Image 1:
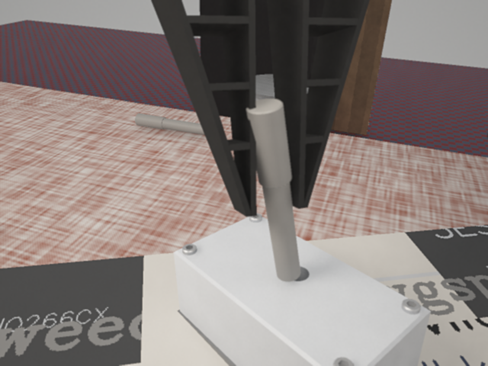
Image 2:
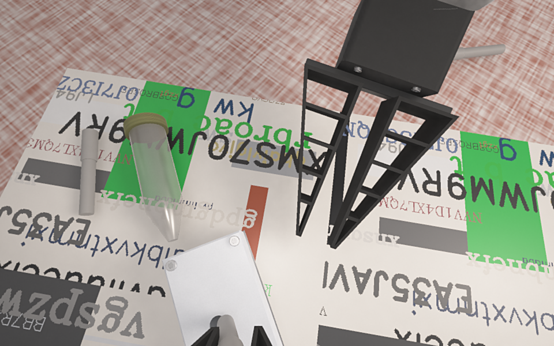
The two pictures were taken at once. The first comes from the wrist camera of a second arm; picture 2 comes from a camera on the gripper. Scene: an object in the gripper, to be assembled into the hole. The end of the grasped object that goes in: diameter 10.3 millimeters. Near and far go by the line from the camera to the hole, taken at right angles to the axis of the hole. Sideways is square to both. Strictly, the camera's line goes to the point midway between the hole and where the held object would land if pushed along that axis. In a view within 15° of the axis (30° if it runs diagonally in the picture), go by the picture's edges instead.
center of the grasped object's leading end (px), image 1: (288, 272)
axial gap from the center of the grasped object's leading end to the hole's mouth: 2.4 mm
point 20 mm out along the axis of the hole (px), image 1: (299, 234)
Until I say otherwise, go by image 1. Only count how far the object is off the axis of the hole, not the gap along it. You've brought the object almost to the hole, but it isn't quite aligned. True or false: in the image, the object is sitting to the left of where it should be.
True
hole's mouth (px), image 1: (297, 273)
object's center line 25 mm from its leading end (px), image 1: (281, 226)
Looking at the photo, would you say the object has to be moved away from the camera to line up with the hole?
Yes
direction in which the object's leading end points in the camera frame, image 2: [-0.22, 0.28, 0.93]
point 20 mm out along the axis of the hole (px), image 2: (212, 336)
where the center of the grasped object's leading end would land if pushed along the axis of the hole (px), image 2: (226, 322)
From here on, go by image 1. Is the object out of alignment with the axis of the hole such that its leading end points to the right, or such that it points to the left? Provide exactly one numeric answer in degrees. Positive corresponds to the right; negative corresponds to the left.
8
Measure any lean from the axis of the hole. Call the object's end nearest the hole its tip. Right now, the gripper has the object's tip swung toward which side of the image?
Right
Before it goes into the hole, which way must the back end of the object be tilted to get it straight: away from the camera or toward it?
The back end must be tilted 6° away from the camera.
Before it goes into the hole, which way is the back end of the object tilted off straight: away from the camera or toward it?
The back end is tilted 6° toward the camera.
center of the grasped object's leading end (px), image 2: (225, 323)
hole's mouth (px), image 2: (218, 324)
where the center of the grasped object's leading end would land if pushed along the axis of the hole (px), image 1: (288, 277)
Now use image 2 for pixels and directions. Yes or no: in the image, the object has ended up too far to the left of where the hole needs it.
No
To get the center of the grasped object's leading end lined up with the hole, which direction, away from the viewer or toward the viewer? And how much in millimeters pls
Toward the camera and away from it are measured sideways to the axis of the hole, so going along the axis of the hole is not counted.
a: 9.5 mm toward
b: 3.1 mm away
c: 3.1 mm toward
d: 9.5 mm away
b
